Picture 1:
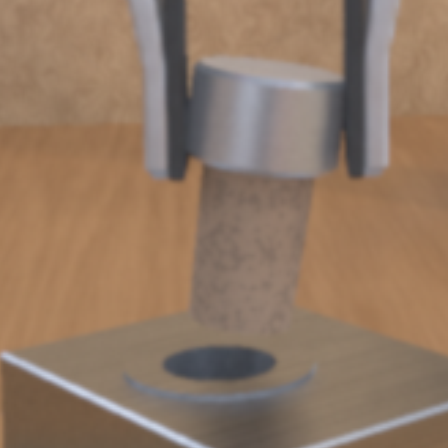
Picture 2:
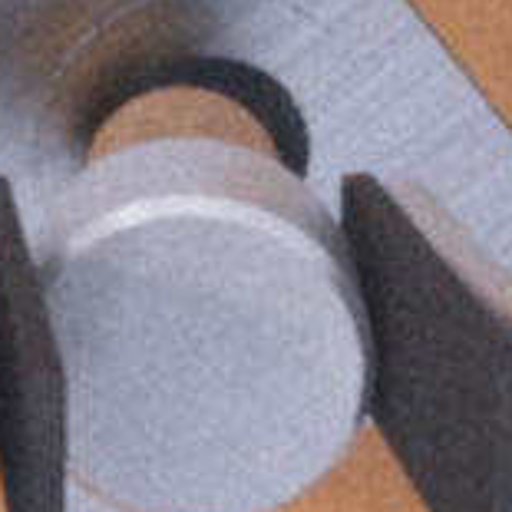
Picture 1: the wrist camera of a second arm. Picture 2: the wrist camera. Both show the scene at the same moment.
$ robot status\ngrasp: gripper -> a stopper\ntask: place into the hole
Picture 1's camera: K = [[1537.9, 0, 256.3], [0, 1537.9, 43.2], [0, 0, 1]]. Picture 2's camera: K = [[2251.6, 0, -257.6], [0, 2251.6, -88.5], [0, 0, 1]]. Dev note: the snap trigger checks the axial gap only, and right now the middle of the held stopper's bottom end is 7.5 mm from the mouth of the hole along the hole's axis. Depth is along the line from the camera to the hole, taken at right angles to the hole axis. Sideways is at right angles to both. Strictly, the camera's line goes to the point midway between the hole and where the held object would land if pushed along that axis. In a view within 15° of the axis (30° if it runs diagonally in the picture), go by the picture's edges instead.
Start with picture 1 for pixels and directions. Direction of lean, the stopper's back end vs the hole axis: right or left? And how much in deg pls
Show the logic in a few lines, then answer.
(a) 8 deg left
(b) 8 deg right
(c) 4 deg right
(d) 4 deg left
Tip at [239, 318]
30 mm back along its center line: [263, 136]
If it were straight, that would be at [236, 135]
The difference has a component of 27.2 px right
At about 6.26 px/mm, that's 27.2 / 6.26 = 4.3 mm
Its back end leans asin(4.3 / 30) = 8° that way, so its tip points left
=> b
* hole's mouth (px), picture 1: [219, 362]
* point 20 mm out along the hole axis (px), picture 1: [216, 242]
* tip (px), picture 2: [182, 179]
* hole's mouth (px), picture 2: [207, 154]
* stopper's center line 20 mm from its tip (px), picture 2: [186, 262]
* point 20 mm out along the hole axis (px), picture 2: [249, 232]
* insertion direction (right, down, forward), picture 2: [0.03, -0.21, 0.98]
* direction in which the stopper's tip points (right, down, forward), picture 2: [0.17, -0.21, 0.96]
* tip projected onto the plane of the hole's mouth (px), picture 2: [169, 151]
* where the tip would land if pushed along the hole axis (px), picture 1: [240, 363]
